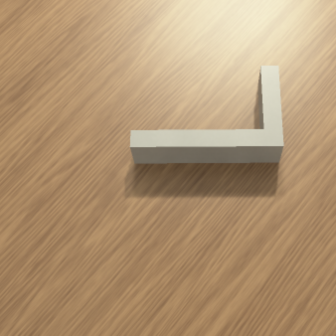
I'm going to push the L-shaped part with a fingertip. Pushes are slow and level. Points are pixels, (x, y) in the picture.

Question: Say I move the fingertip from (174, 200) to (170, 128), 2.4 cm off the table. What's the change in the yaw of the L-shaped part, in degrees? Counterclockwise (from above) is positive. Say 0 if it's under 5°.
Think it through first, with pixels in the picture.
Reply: In the picture, it goes mostly up.
The center of mass is at (227, 133). Projected to the push's height, it's at (228, 128).
The push's line passes left of the center of mass.
Pushing up, left of the center of mass, turns it clockwise.
Answer: -18
